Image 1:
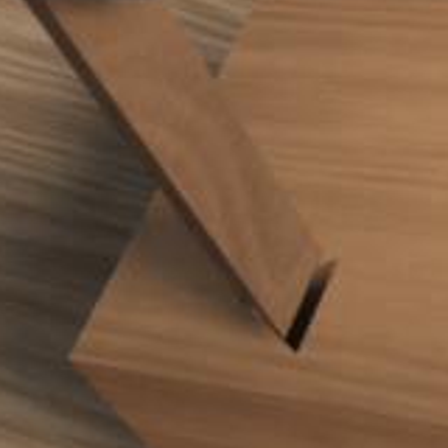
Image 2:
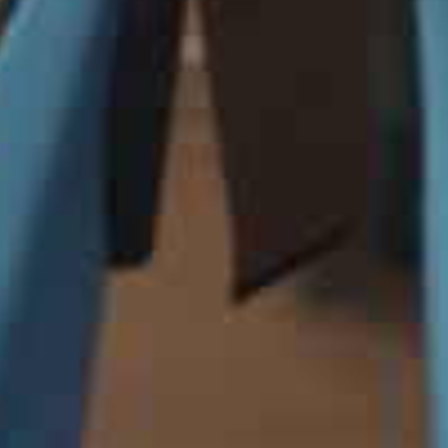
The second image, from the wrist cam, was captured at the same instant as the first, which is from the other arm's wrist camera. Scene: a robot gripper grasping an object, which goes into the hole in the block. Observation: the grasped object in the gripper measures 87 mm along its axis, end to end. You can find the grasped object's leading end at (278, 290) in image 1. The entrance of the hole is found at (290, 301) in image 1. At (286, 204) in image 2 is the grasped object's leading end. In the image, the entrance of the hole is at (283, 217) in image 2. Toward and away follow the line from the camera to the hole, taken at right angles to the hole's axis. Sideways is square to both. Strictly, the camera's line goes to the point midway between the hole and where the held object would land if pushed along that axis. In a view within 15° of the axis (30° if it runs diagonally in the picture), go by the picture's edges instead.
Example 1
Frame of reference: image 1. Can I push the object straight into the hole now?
Yes. It's lined up and straight, so slide it straight in.
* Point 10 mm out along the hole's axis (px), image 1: (256, 252)
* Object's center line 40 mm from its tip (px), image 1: (123, 65)
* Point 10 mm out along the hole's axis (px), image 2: (280, 177)
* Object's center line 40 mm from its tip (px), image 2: (270, 10)
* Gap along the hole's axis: 2.5 mm
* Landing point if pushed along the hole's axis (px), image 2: (287, 213)
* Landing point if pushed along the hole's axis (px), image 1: (286, 302)

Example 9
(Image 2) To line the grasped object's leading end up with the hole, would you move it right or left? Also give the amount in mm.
Left, 0.3 mm

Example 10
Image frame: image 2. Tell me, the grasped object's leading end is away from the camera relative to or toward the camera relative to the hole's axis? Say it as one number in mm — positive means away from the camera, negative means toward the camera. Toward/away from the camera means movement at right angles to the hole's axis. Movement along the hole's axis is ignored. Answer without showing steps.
0.2

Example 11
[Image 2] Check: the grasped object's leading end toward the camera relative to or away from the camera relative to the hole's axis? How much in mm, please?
Away, 0.2 mm
